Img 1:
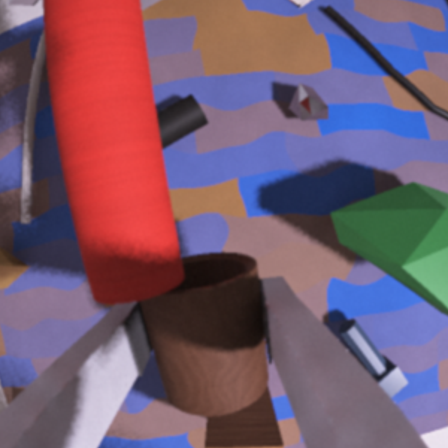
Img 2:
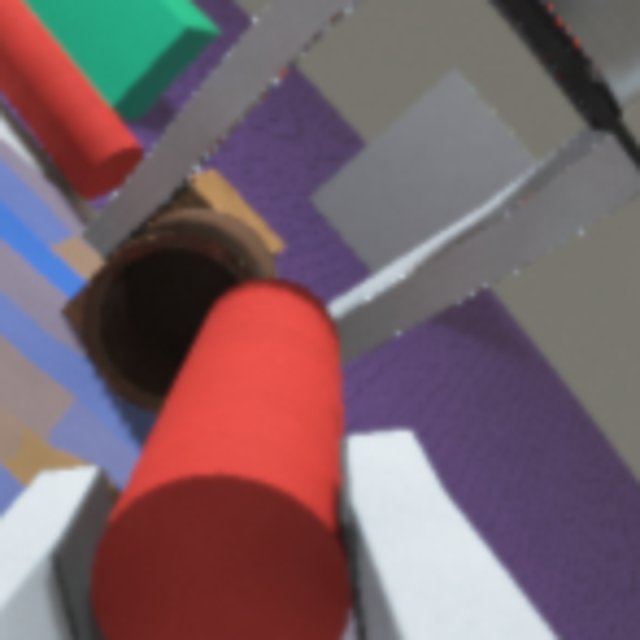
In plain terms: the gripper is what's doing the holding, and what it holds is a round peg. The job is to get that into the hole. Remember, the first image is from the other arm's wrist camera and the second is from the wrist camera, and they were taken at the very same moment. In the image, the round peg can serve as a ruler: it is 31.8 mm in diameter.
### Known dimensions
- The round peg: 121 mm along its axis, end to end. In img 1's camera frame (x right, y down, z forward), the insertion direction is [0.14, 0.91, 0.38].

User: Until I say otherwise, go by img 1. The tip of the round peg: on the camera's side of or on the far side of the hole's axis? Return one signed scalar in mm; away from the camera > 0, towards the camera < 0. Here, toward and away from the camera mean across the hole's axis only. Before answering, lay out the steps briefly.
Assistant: Img 1: tip at (138, 284), hole at (195, 269)
Img 2: tip at (270, 344), hole at (174, 327)
Let g be the gap along the axis, d the offset away from img 1's camera, and s the offset to the right in img 1
s ≈ -20.9 mm
In img 1 it looks -1.5 mm out along the axis: 0.96 g + 0.28 d + 0.03 s = -1.5
In img 2 it looks -8.4 mm out along the axis: 0.27 g + 0.96 d - 0.03 s = -8.4
Solving: g = 2.0 mm, d = -10.0 mm
Answer: -10.0

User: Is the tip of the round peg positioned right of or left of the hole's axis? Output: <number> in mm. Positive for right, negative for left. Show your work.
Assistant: Tip at (138, 284), hole at (195, 269)
Gap along the axis ≈ 2.0 mm
Pushed straight in, it lands at (139, 289)
Its miss has a component of 59.3 px left
Scale that way ≈ 2.84 px/mm
Offset = 59.3 / 2.84 = 20.9 mm
Answer: -20.9
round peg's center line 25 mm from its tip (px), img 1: (122, 211)
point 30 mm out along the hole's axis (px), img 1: (181, 188)
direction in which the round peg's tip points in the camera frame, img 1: [0.14, 0.91, 0.38]
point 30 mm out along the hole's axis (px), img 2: (153, 360)
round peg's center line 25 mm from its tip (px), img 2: (264, 373)
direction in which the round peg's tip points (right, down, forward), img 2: [0.05, -0.42, 0.90]
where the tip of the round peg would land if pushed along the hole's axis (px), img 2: (271, 341)
